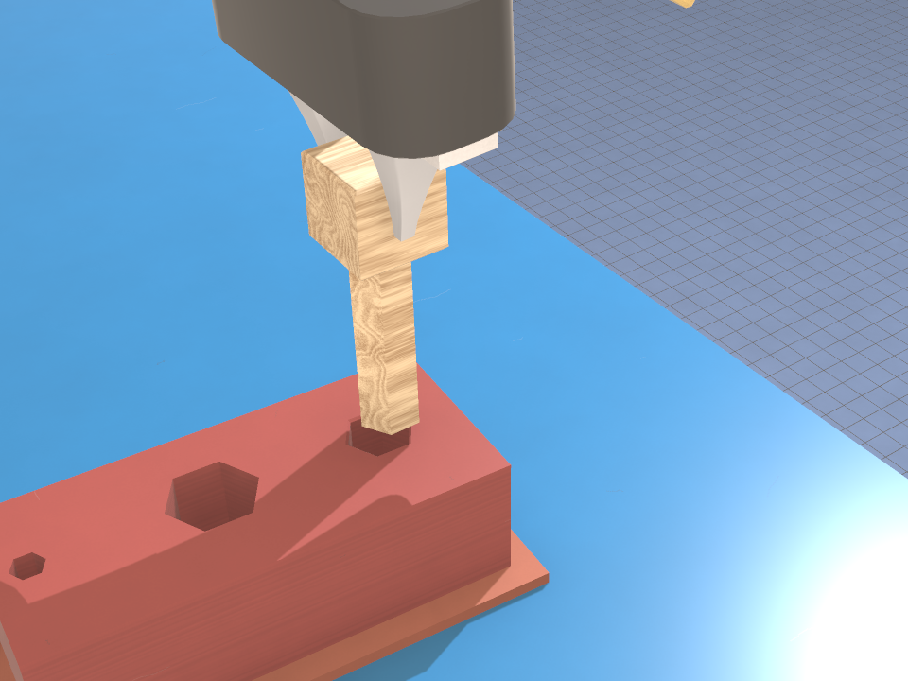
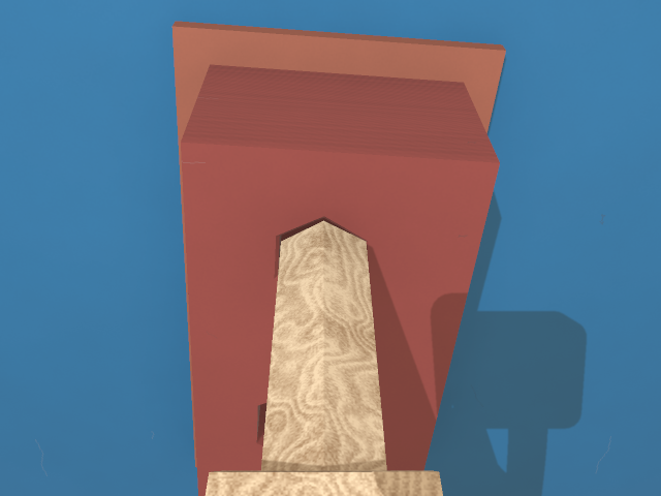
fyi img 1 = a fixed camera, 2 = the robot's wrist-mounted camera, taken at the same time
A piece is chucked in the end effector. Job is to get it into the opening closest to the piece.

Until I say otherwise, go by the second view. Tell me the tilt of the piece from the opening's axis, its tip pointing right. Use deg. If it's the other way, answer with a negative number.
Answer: 0
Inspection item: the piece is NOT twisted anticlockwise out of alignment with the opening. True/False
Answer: False
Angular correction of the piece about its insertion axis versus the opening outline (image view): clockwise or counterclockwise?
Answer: clockwise
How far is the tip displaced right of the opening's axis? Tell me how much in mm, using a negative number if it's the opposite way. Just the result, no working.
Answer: 0.9
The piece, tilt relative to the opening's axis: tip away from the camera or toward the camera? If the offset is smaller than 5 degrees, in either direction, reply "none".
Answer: none
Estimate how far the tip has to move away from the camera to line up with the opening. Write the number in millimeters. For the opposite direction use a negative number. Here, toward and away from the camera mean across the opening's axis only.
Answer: 5.1
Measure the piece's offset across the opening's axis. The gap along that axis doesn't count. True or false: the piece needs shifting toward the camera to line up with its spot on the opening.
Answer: False
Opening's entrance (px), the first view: (379, 431)
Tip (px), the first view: (390, 415)
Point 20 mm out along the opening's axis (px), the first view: (376, 392)
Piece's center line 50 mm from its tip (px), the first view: (383, 314)
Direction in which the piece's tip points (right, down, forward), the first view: [0.03, 0.80, 0.60]
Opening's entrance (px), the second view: (320, 260)
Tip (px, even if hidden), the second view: (323, 258)
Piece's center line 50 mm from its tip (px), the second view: (323, 395)
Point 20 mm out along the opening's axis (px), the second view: (320, 305)
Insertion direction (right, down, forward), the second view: [0.00, -0.57, 0.82]
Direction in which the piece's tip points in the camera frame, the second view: [0.00, -0.57, 0.82]
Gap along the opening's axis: 6.3 mm
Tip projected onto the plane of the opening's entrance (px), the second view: (323, 245)
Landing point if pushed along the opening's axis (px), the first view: (391, 427)
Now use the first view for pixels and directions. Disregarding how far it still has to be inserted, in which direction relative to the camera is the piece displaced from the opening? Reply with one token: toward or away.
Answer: away
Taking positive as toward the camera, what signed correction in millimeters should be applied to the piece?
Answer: +1.7 mm
